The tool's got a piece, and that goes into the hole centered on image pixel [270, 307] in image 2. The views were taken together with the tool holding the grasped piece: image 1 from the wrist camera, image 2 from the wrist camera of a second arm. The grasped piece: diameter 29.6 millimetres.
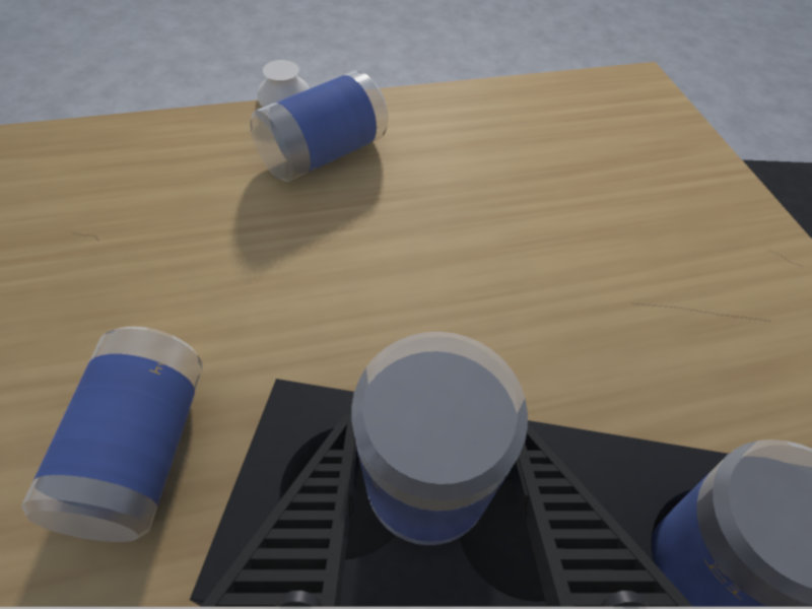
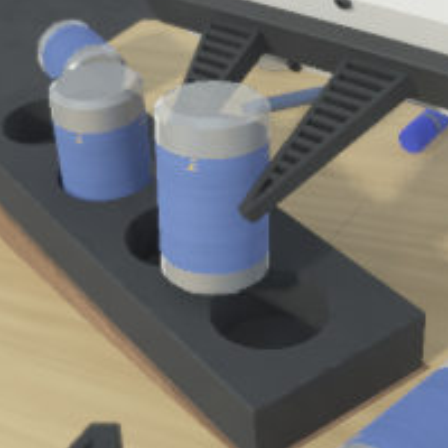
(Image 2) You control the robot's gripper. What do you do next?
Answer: Tilt the piece's rear end 3° left and 7° towards the camera, pivoting on its leading end. Move the piece 14.4 mm right and 13.9 mm towards the camera. Then push it straight in.
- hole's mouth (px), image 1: [347, 487]
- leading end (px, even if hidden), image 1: [427, 480]
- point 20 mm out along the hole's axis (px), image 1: [335, 455]
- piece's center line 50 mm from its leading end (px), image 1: [439, 407]
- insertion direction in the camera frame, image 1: [0.04, 0.61, 0.79]
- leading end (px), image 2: [215, 270]
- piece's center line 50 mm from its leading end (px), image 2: [212, 102]
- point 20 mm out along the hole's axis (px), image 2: [267, 248]
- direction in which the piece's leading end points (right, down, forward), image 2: [-0.03, 0.88, 0.48]
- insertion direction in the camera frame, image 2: [0.01, 0.81, 0.59]
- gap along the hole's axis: 3.1 mm
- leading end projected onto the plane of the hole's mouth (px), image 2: [215, 279]
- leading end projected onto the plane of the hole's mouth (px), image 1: [428, 485]
